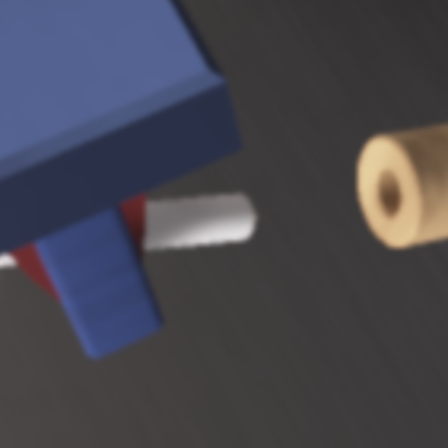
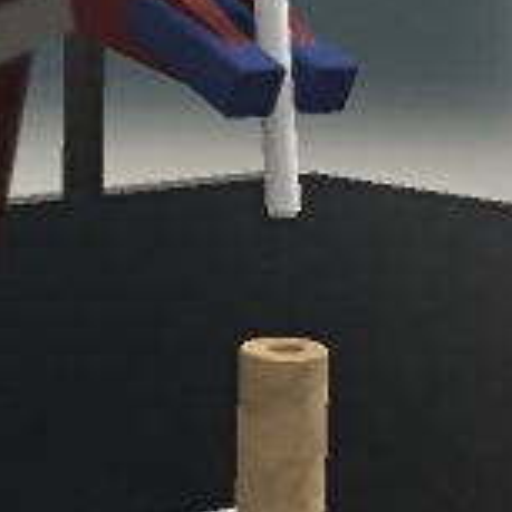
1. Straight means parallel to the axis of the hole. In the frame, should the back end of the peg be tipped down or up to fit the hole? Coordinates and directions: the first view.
down
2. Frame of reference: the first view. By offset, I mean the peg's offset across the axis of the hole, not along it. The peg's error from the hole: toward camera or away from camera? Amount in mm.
Toward camera, 1.6 mm.
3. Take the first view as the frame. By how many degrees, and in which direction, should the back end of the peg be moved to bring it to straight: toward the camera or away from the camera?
8°, away from the camera
